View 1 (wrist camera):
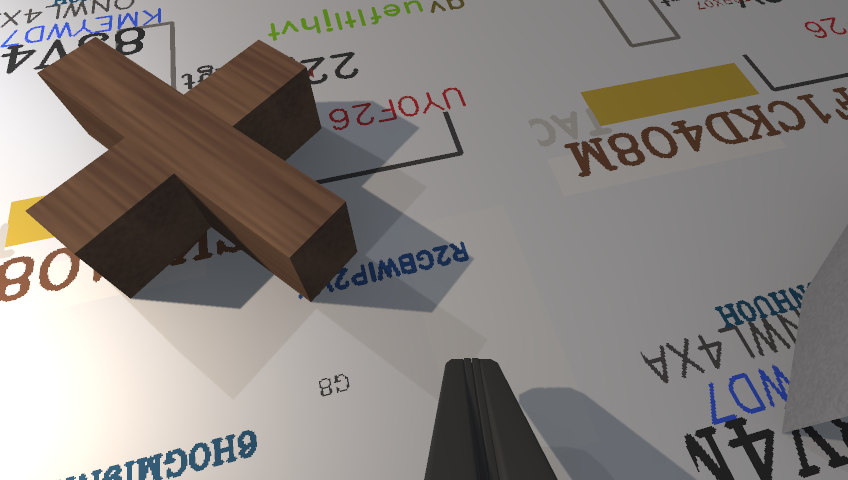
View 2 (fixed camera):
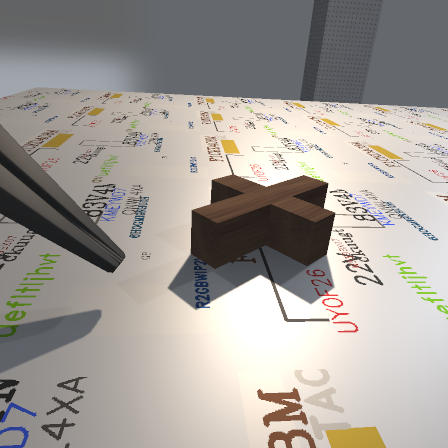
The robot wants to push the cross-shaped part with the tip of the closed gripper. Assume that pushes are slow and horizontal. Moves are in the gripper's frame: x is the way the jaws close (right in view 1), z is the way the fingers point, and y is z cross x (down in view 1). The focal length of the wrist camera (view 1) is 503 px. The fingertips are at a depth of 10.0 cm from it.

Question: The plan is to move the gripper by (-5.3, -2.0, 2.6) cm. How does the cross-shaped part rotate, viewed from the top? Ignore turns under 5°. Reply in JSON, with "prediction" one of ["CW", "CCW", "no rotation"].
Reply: {"prediction": "CW"}
